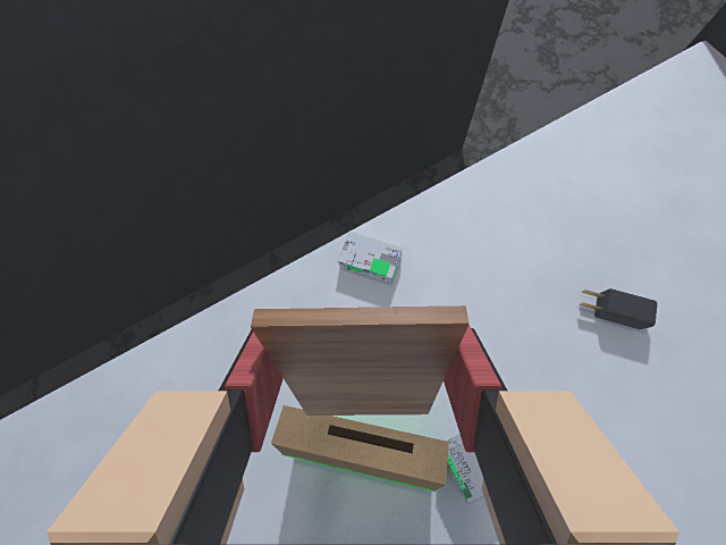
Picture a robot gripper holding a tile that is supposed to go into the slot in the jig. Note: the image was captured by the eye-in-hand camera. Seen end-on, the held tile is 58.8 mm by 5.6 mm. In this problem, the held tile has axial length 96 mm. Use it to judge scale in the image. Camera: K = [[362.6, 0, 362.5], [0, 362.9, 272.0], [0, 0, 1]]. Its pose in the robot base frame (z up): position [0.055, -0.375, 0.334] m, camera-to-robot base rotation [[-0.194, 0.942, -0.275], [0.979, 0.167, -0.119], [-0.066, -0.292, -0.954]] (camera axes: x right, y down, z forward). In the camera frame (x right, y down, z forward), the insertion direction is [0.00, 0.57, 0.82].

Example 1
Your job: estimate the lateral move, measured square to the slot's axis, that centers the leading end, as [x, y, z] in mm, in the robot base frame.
[-2.9, 2.2, -1.0]
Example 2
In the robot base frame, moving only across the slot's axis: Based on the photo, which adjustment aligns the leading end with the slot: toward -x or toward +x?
-x
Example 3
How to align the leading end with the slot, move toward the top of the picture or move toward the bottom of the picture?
Up
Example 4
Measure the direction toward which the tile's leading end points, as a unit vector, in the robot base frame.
[0.31, 0.03, -0.95]
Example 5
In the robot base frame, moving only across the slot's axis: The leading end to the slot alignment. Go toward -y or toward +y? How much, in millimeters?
2.2 mm +y
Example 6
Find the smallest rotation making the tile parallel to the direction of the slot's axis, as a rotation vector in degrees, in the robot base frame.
[-2, -1, -1]
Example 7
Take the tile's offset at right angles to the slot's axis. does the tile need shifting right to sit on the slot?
yes
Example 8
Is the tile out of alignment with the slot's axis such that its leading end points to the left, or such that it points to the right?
Right
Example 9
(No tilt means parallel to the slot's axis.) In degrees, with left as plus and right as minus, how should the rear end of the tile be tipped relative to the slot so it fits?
-2°
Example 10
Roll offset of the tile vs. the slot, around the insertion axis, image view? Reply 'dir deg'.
ccw 12
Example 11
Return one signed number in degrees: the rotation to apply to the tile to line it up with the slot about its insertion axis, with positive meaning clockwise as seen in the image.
12
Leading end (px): [367, 409]
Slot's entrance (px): [370, 438]
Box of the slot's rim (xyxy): [327, 424, 413, 453]
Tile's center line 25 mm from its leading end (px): [366, 394]
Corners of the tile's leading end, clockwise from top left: [308, 403], [427, 402], [428, 414], [307, 415]
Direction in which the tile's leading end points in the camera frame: [0.03, 0.57, 0.82]
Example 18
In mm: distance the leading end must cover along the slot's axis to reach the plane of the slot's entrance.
Can't tell exactly from nearly end-on: about 68 to 97 mm. A side view would settle it.
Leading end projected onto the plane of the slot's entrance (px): [366, 442]
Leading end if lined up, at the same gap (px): [372, 403]
